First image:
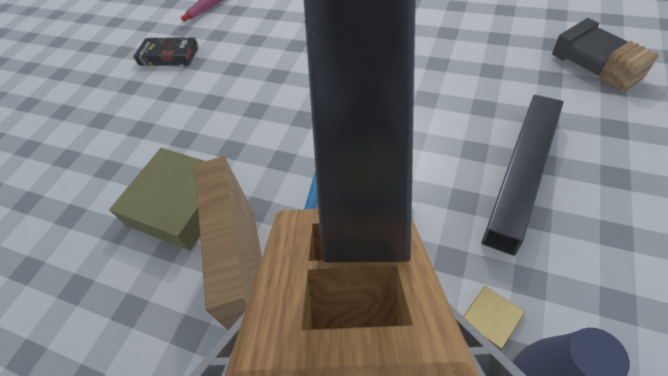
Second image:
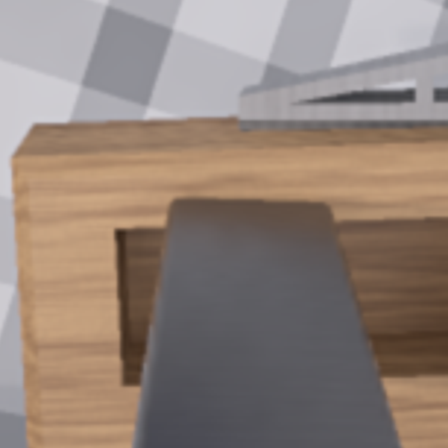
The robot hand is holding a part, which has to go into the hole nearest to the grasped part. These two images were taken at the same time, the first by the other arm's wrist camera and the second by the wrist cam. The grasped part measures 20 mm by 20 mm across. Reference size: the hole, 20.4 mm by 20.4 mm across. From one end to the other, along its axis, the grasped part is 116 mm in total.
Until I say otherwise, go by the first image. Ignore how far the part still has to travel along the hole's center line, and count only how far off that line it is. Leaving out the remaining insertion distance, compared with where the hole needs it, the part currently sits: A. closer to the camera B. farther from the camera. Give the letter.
A
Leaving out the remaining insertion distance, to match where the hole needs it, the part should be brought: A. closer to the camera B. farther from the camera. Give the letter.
B
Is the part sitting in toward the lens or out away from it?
in
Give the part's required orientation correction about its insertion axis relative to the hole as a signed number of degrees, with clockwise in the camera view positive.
-4°
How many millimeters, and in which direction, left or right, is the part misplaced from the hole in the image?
4.0 mm, right
